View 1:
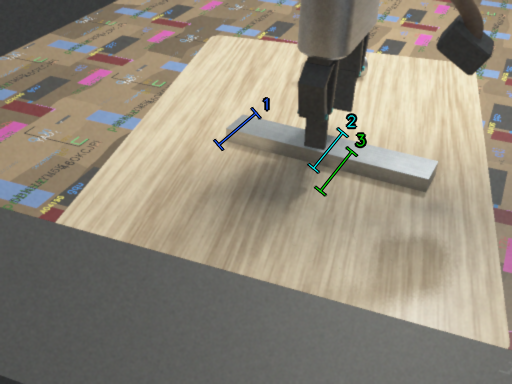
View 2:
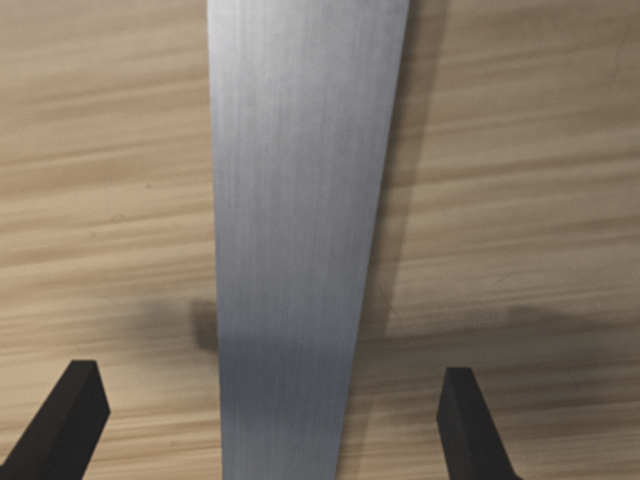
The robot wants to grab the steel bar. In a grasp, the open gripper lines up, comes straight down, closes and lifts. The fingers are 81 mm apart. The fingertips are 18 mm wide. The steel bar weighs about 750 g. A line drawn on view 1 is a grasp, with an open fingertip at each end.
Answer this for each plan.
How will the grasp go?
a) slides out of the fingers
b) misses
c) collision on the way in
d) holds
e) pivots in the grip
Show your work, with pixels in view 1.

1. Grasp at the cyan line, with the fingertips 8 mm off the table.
Open fingertips: [313, 168] and [342, 132]
Way in: clear.
The fingers overlap it by 6 mm from their tips.
Width at the pads: 36 mm
Once gripped, the pads press on it head-on.
Weight: about 750 g
Center of mass: [328, 150], 0 mm horizontally from the middle of where it's gripped
The pads can hold that.
Answer: d
